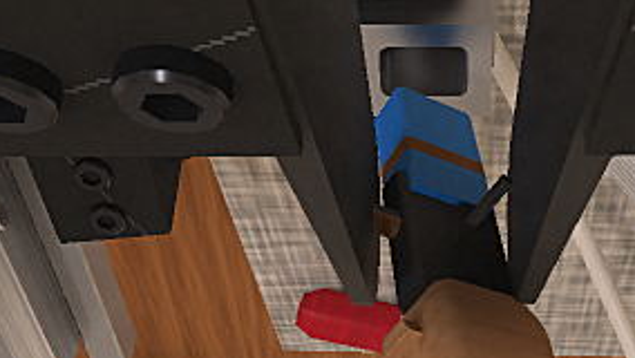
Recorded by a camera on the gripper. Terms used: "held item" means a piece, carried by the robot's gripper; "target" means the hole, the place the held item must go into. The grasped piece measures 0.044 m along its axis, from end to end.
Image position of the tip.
(422, 117)

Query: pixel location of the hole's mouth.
(423, 72)

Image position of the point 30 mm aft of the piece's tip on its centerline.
(459, 304)

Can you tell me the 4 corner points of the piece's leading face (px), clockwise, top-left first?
(398, 84), (470, 114), (444, 148), (373, 121)

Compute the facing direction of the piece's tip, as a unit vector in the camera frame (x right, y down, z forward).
[-0.14, -0.76, 0.63]

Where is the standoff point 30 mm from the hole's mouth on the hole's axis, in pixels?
(419, 206)

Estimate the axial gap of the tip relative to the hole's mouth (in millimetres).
12.3 mm

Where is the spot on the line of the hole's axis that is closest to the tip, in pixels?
(422, 120)

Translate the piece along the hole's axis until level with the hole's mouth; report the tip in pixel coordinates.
(423, 69)

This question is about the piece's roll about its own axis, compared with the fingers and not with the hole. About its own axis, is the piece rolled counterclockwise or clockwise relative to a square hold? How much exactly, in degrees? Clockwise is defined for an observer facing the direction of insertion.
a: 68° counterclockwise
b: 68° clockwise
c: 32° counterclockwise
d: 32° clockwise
d

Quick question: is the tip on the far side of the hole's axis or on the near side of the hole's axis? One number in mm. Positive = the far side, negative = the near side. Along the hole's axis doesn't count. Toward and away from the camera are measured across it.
-0.4

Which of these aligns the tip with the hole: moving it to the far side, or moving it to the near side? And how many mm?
far side, 0.4 mm

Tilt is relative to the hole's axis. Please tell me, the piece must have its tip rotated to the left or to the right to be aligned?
To the right.

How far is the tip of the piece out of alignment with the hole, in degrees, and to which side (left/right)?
9 degrees, left

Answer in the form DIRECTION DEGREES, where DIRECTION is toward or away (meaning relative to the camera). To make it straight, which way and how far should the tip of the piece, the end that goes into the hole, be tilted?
away 7

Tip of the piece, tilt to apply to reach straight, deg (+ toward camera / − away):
-7°

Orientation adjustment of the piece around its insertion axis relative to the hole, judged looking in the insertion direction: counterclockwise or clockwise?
counterclockwise

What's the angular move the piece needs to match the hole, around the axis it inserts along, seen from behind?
32 degrees counterclockwise
